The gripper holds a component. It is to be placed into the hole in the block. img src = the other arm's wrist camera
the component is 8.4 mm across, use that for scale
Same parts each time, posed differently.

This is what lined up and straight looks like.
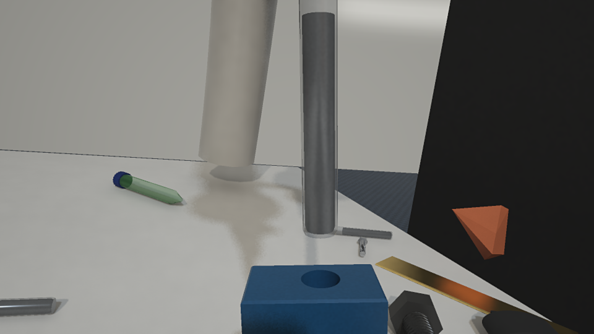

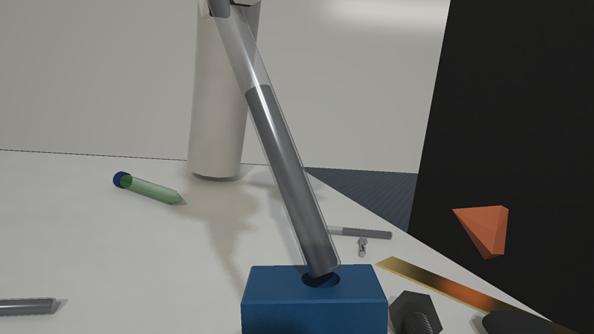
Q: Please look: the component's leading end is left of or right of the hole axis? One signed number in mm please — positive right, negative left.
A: 1.4
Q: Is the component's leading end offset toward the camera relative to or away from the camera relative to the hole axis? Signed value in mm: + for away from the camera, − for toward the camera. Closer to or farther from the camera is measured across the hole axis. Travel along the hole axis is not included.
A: -1.8
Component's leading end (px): (326, 272)

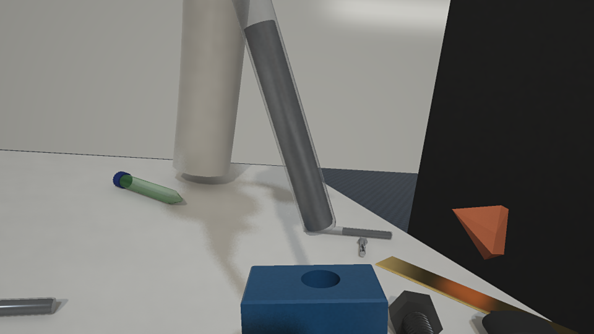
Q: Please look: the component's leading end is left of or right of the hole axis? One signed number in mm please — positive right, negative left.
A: 0.1
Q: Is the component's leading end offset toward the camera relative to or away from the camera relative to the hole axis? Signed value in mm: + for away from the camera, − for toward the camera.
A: 2.3
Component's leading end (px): (320, 228)
